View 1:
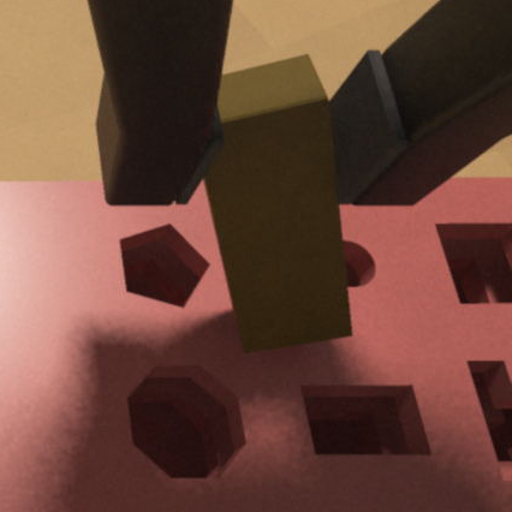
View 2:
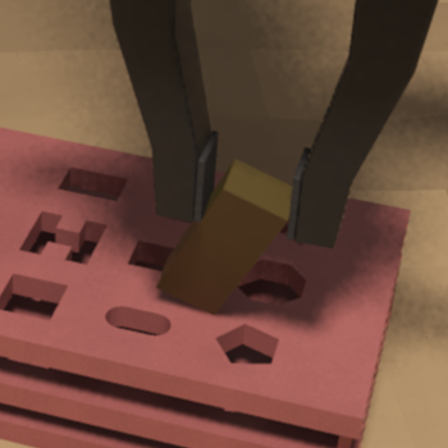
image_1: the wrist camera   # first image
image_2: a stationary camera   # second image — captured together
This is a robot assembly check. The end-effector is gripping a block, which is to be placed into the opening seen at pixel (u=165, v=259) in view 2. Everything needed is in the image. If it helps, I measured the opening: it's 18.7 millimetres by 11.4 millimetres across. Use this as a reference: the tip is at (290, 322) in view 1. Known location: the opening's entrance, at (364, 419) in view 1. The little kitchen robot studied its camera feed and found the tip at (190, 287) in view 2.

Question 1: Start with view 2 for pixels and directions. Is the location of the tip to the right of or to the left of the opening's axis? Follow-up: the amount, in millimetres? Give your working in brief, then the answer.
Tip at (190, 287), opening at (165, 259)
Gap along the axis ≈ 4.4 mm
Pushed straight in, it lands at (189, 300)
Its miss has a component of 26.9 px to the right
Scale that way ≈ 3.7 px/mm
Offset = 26.9 / 3.7 = 7.3 mm
=> 7.3 mm right
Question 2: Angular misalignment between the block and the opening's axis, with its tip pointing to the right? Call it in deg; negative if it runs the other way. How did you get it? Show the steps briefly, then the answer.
Tip at (190, 287)
50 mm back along its center line: (257, 194)
If it were straight, that would be at (205, 127)
The difference has a component of 56.7 px to the right
At about 4.15 px/mm, that's 56.7 / 4.15 = 13.7 mm
Its back end leans asin(13.7 / 50) = 16° that way, so its tip points to the left
=> -16
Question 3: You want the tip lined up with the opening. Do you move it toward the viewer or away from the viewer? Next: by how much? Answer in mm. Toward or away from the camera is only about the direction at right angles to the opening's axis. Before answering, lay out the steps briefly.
View 2: tip at (190, 287), opening at (165, 259)
View 1: tip at (290, 322), opening at (364, 419)
Let g be the gap along the axis, d the offset away from view 2's camera, and s the offset to the right in view 2
s ≈ 7.3 mm
In view 2 it looks -6.9 mm out along the axis: 0.8 g + 0.61 d - 0.01 s = -6.9
In view 1 it looks -18.4 mm across the axis (down is positive): 0.96 d - 0.29 s = -18.4
Solving: g = 4.4 mm, d = -17.0 mm
=> 17.0 mm away
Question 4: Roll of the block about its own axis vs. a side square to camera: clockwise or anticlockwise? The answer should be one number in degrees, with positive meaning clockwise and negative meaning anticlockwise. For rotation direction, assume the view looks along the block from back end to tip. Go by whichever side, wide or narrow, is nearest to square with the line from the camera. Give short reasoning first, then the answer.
Across its tip, its midline runs from (161, 273) to (219, 301)
Square to the camera, that would run from (164, 268) to (216, 306)
So it's rolled about 12° anticlockwise
=> -12
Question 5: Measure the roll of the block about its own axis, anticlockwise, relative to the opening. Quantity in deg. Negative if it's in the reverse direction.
0
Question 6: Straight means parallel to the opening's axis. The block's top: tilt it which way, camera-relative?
Away from the camera.
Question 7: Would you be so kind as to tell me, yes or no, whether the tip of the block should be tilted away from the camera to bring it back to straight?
No
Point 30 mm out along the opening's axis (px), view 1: (455, 363)
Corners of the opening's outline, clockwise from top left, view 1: (300, 385), (412, 384), (431, 454), (315, 455)
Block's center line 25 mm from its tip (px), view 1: (274, 224)
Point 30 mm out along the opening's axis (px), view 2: (172, 168)
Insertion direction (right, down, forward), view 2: [-0.05, 0.83, 0.55]
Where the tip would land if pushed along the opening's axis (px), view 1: (281, 331)
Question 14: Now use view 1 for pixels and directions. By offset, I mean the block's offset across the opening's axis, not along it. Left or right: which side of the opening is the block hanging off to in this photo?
left
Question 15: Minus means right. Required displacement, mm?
-10.5 mm
